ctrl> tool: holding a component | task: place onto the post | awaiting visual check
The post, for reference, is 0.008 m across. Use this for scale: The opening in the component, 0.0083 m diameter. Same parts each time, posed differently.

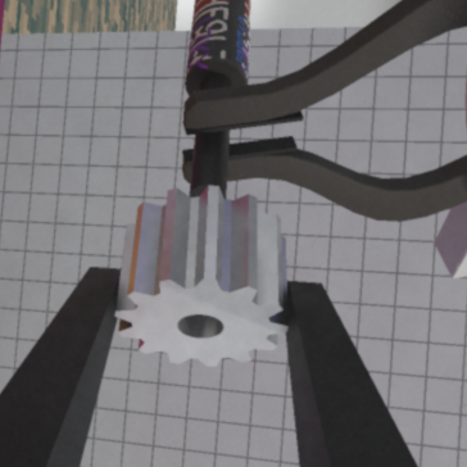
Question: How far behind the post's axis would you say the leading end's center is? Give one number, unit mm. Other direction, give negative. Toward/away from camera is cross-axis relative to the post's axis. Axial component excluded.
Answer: -6.7
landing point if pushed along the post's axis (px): [209, 176]
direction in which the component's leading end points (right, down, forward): [0.09, -0.84, 0.54]
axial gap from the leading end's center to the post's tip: 17.0 mm

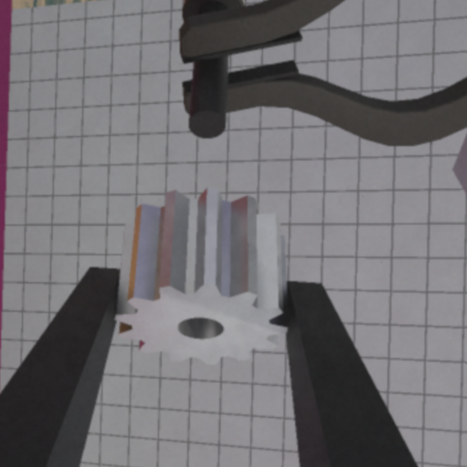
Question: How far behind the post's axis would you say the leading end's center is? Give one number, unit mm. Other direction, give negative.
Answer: +1.5
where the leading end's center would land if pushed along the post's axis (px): [209, 130]
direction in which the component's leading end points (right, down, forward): [0.07, -0.86, 0.50]
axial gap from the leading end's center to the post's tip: 29.0 mm

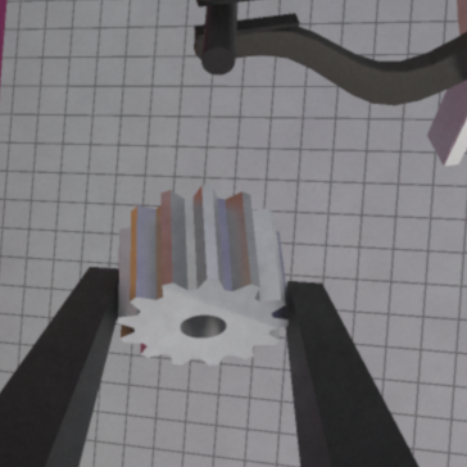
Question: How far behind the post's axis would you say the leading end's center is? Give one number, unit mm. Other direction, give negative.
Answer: -1.5
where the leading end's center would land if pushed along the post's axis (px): [212, 56]
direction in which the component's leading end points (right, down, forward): [0.00, -0.84, 0.54]
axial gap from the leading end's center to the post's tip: 54.0 mm
